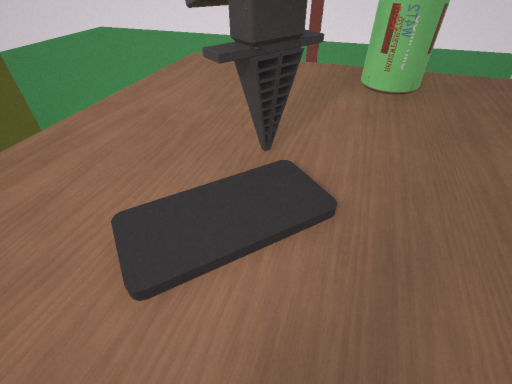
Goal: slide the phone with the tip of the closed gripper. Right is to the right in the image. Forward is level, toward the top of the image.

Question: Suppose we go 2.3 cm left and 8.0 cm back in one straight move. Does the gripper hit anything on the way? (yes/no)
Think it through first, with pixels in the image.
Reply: Path of the gripper's tip: (266, 149) to (236, 211)
Height above the table: 0.4 cm to 0.4 cm
After 3.3 cm, a finger hits the phone at (254, 168).
Answer: yes
